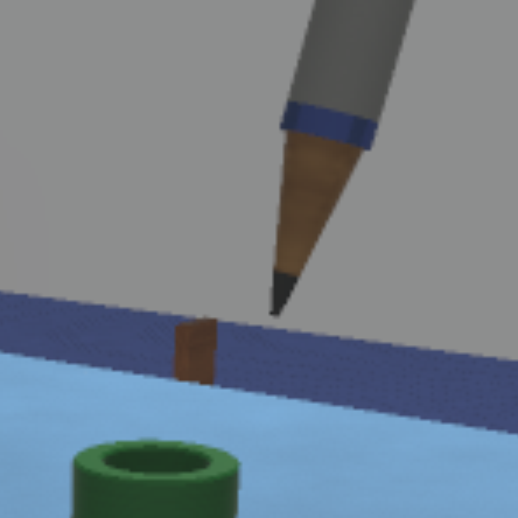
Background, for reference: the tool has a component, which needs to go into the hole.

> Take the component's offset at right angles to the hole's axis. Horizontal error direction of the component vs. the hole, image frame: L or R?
R
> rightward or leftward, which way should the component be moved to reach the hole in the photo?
leftward
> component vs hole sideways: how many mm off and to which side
13 mm, right
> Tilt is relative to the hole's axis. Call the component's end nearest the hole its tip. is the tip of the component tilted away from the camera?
no
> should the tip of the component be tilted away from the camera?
yes
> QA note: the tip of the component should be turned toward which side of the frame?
Right
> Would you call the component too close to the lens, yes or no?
No
